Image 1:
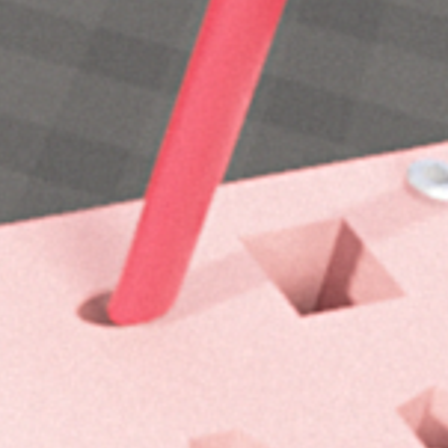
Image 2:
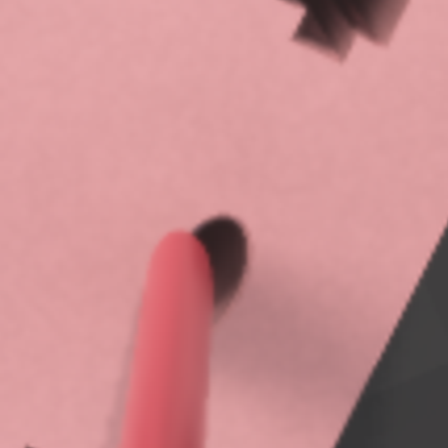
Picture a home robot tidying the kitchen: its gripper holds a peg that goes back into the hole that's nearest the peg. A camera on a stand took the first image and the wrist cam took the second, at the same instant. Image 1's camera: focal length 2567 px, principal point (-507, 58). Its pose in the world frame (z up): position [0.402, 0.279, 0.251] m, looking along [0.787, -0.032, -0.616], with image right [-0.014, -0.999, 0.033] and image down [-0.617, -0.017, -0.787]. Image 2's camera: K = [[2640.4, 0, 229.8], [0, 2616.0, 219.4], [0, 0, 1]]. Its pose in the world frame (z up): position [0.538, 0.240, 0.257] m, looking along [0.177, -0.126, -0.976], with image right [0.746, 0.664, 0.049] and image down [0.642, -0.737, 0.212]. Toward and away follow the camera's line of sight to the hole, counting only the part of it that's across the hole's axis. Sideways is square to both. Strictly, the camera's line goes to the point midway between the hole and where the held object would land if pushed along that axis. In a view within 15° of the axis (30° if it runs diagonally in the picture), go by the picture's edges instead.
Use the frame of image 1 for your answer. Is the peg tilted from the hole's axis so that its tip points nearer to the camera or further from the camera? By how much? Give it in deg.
Further, 1 deg
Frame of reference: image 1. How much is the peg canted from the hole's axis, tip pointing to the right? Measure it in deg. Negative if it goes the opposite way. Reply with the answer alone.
-3
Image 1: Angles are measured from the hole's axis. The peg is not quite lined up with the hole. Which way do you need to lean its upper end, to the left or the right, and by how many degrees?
To the left, 3°
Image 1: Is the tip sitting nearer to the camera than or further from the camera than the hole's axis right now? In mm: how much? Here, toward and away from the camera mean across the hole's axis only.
Nearer, 0.3 mm
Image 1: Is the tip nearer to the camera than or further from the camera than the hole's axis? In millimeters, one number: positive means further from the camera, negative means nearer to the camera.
-0.3
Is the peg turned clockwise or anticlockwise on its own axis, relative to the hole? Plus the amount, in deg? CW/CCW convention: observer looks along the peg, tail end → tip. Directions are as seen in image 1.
Anticlockwise, 24 deg
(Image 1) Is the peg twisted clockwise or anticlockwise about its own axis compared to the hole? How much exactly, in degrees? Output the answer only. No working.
Anticlockwise, 24 deg
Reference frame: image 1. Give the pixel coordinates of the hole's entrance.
(123, 305)
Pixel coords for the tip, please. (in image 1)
(143, 303)
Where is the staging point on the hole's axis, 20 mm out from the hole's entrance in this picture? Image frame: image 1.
(166, 135)
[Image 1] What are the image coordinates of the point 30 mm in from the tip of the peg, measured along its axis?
(232, 46)
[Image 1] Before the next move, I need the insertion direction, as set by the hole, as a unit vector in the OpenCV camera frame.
[-0.03, 0.79, 0.62]
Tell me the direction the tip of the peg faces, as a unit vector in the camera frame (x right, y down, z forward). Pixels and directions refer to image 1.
[-0.08, 0.77, 0.64]
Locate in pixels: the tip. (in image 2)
(178, 293)
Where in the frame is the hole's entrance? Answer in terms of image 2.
(203, 281)
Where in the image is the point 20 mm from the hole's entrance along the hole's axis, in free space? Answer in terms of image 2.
(217, 363)
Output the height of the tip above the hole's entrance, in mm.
1.1 mm
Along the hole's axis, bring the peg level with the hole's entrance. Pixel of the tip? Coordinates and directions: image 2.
(178, 289)
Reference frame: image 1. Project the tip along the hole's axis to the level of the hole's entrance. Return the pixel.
(141, 312)
